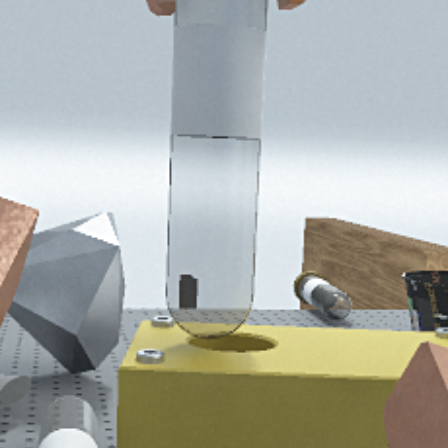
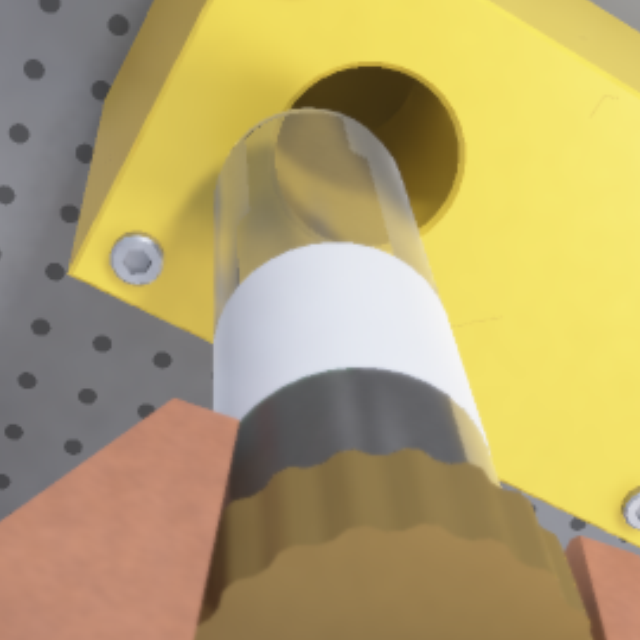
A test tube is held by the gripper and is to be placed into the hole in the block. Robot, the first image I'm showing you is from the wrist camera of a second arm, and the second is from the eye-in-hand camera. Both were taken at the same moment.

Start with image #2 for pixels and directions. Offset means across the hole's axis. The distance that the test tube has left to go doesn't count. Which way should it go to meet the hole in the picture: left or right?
Right
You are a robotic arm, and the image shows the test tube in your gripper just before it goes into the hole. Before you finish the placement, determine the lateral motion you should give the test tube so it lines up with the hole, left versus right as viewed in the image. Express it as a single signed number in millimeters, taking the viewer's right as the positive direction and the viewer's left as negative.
+7 mm
